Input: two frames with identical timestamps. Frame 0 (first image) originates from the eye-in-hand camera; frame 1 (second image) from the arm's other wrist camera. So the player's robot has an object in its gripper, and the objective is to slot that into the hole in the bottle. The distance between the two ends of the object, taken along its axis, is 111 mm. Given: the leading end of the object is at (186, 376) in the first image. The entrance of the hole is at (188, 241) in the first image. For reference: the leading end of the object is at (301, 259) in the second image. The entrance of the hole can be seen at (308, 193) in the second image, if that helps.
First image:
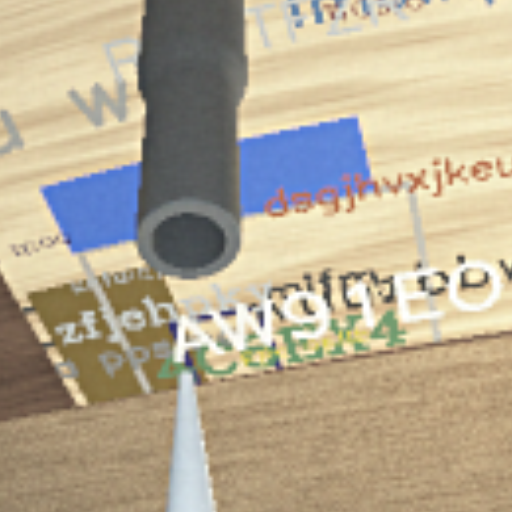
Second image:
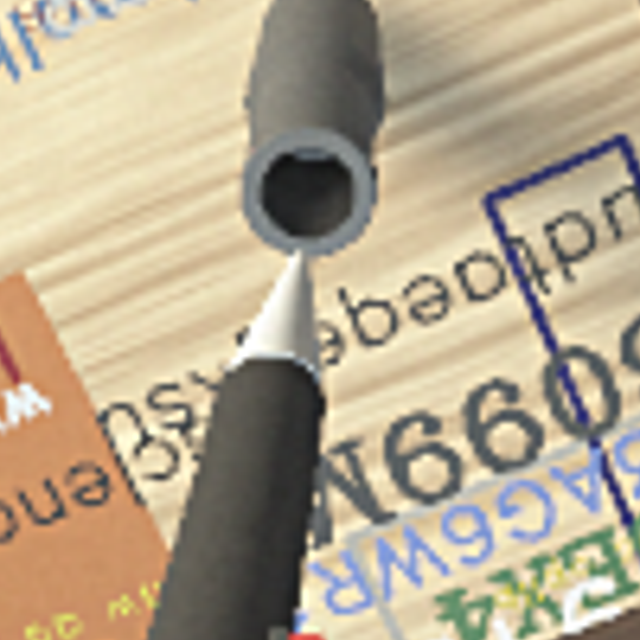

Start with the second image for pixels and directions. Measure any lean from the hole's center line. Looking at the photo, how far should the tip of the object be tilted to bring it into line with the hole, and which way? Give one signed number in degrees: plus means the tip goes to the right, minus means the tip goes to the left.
-2°
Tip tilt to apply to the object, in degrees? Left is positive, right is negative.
+2°
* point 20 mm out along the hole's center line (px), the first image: (186, 318)
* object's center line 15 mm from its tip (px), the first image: (188, 448)
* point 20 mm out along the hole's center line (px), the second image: (304, 235)
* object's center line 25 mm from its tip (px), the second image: (286, 332)
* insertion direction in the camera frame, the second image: [0.07, -0.17, 0.98]
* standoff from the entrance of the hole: 32.5 mm
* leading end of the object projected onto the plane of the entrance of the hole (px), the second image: (307, 188)
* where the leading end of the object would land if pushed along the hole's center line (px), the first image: (188, 245)
